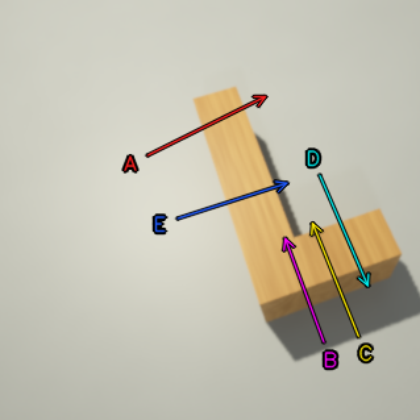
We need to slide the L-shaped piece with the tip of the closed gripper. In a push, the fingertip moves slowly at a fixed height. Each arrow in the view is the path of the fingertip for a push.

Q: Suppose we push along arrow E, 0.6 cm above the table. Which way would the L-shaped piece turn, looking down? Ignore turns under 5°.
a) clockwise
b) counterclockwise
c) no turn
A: a

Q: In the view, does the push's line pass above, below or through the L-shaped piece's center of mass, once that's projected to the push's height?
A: Above it

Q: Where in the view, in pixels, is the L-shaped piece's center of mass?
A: (274, 214)

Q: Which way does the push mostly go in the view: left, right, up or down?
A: right

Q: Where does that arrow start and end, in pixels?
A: From (177, 218) to (286, 183)
